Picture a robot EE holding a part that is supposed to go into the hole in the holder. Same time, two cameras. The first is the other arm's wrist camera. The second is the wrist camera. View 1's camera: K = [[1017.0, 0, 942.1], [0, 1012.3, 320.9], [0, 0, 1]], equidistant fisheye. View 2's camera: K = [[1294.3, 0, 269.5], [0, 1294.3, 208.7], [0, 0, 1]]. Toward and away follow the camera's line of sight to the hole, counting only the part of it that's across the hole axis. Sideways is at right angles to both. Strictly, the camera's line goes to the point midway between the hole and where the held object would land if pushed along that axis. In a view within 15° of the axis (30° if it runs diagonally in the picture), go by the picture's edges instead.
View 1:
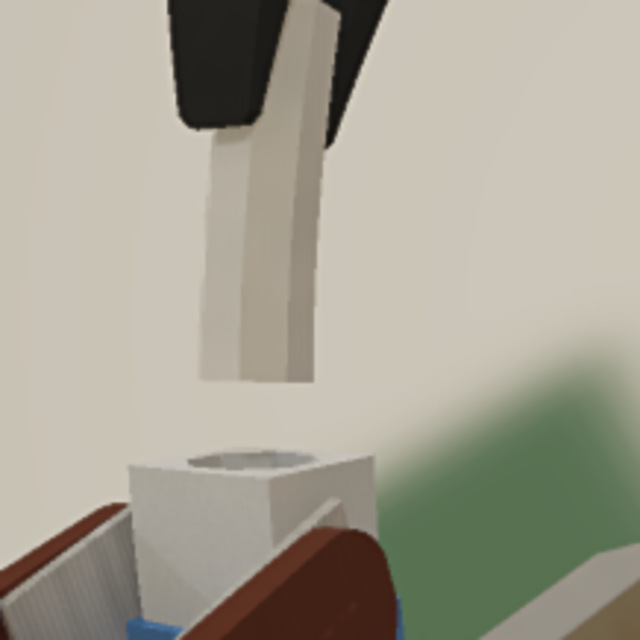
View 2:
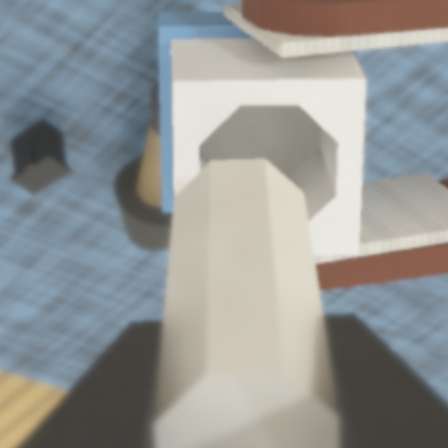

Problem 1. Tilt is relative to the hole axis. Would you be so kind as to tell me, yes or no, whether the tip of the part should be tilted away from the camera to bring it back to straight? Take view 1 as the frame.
Yes

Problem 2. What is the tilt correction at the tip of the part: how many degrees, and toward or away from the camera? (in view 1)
2° away from the camera

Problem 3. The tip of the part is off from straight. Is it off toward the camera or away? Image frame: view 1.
toward

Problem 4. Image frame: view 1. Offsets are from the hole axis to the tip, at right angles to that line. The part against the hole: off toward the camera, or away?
away

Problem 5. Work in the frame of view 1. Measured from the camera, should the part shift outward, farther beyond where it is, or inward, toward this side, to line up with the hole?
Inward

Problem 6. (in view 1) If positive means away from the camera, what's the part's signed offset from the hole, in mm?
+4.1 mm

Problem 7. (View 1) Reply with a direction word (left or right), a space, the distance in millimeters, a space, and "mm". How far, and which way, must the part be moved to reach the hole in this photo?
left 0.6 mm

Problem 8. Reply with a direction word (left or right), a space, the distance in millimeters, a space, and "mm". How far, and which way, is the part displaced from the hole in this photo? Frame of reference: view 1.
right 0.6 mm

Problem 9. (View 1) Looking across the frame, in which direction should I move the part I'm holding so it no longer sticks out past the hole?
To the left.
